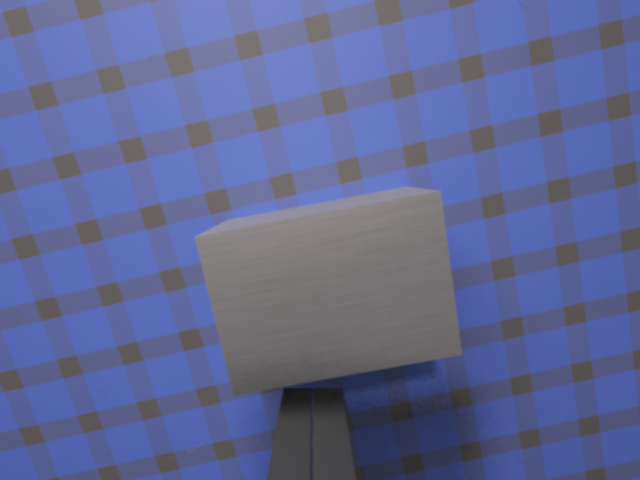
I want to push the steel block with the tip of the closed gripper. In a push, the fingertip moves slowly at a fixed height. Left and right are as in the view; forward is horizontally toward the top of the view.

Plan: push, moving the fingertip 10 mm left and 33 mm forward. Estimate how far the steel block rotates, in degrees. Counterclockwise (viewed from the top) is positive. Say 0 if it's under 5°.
-29

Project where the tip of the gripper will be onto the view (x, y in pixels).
(278, 311)
